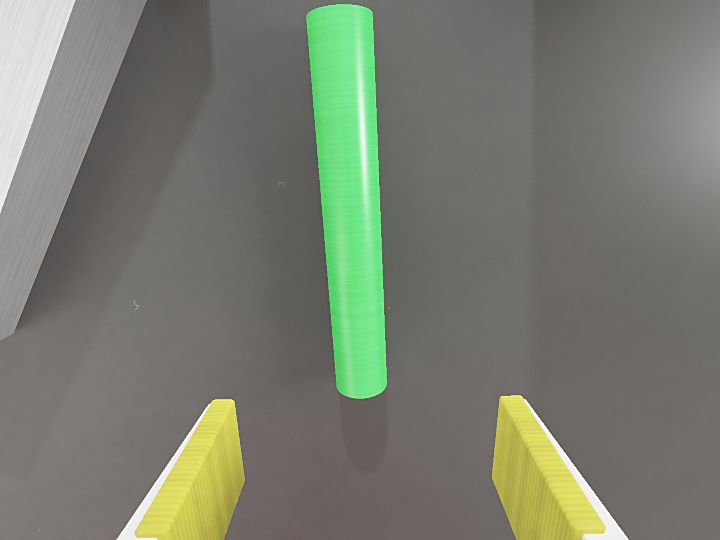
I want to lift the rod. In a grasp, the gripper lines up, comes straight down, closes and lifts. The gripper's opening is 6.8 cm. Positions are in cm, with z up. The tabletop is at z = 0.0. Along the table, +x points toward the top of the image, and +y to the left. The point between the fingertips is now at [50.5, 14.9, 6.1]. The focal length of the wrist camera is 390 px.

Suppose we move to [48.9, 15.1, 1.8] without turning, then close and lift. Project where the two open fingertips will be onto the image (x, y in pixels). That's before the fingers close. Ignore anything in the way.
[273, 395] and [450, 393]

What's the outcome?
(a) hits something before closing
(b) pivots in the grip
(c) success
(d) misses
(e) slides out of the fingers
e
